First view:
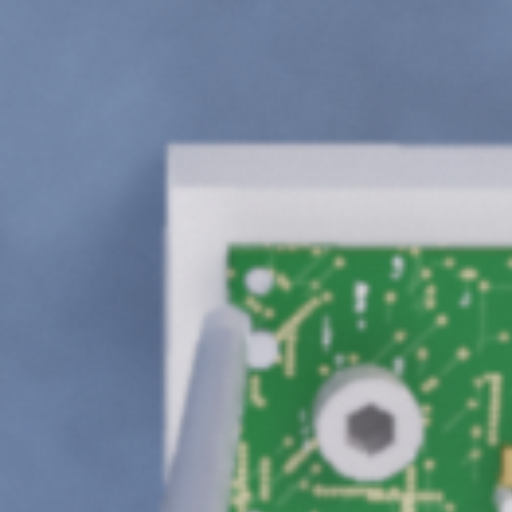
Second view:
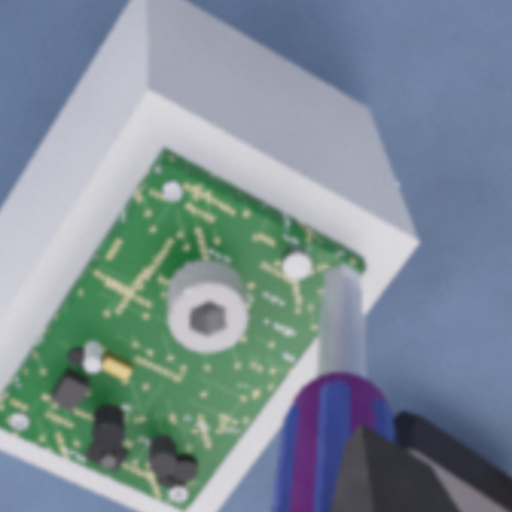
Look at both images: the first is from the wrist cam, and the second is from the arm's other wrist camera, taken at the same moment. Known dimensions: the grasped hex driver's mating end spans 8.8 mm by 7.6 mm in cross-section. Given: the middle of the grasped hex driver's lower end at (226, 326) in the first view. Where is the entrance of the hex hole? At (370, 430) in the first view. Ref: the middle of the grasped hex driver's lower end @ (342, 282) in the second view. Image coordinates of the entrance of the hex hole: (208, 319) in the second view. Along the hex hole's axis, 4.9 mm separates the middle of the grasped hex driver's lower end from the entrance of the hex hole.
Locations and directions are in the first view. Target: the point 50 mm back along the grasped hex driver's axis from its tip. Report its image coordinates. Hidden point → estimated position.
(201, 471)
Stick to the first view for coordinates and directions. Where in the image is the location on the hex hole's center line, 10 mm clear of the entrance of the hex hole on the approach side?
(377, 445)
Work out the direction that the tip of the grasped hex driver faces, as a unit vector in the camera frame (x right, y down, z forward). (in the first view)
[0.13, -0.45, 0.88]
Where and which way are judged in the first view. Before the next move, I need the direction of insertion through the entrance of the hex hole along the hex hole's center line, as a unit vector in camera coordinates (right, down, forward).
[0.03, -0.24, 0.97]
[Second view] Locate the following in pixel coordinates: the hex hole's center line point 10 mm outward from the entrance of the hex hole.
(210, 342)
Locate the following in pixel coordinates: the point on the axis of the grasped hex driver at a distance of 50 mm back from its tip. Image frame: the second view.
(340, 360)
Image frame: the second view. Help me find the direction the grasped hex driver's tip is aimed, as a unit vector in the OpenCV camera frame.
[0.03, -0.26, 0.96]
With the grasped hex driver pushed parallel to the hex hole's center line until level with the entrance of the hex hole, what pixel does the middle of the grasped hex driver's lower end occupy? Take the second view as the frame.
(339, 271)
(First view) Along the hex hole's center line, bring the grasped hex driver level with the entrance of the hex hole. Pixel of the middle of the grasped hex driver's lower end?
(225, 320)
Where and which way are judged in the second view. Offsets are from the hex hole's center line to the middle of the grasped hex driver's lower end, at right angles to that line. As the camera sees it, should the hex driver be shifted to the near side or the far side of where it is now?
the far side
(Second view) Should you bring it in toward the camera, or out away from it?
Out away from it
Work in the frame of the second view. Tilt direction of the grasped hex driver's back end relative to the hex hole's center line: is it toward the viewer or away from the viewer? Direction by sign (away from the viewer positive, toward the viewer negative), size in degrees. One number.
-14
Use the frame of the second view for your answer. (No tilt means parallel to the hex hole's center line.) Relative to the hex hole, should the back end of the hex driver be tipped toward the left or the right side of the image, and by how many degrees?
Toward the right side, 6 degrees
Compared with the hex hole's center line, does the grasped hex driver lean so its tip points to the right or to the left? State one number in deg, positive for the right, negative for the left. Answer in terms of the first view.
6
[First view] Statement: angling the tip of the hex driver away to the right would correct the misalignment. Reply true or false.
false
